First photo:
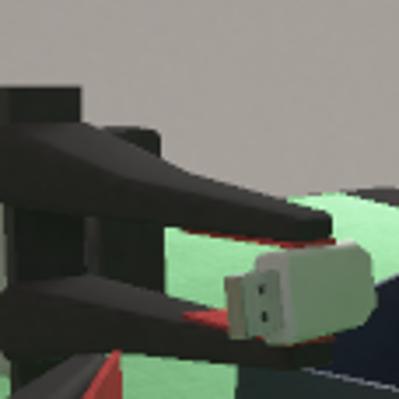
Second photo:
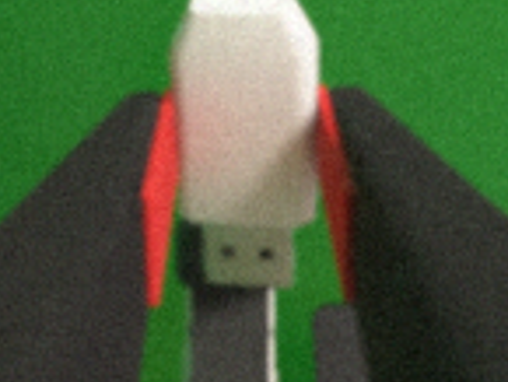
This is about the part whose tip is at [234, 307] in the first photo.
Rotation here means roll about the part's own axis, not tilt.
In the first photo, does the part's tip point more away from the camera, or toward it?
Toward
